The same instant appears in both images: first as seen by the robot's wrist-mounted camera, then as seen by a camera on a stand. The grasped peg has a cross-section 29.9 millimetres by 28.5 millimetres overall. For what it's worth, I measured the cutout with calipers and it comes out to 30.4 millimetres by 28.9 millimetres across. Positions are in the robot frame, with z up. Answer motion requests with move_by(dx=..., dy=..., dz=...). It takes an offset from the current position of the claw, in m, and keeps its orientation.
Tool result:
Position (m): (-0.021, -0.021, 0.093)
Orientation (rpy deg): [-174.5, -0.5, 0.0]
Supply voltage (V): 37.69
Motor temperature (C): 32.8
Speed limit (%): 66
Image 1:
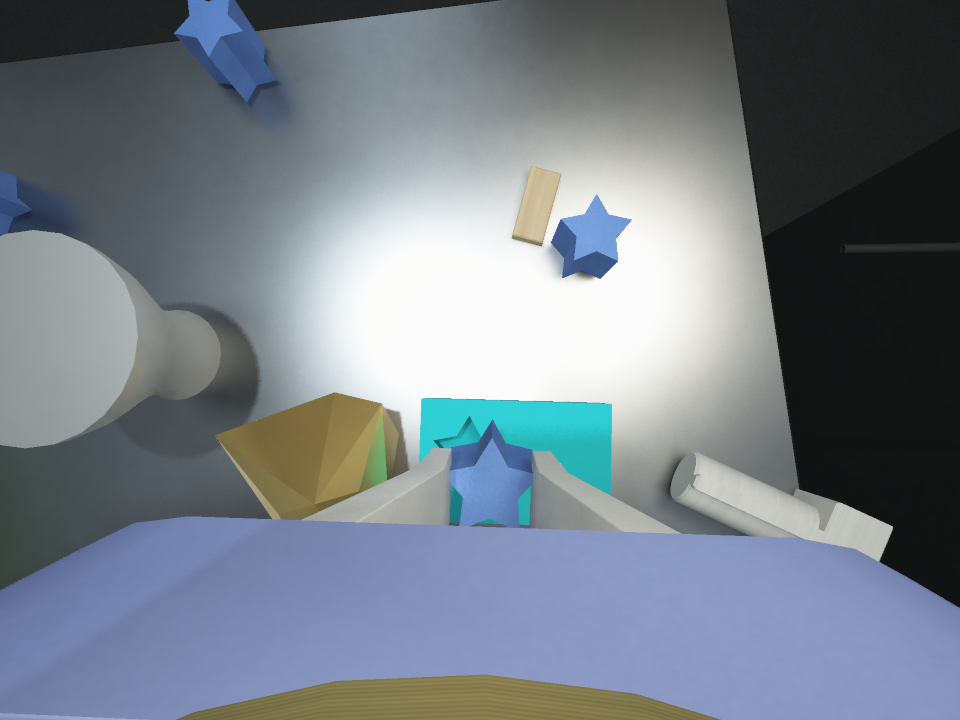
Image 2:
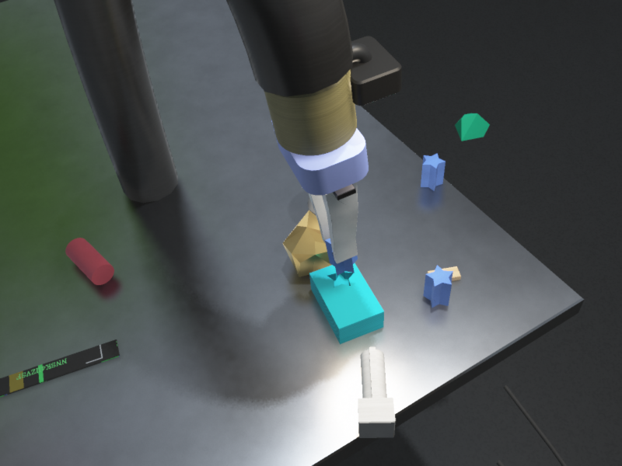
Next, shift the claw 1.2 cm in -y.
move_by(dx=0.000, dy=-0.012, dz=0.000)
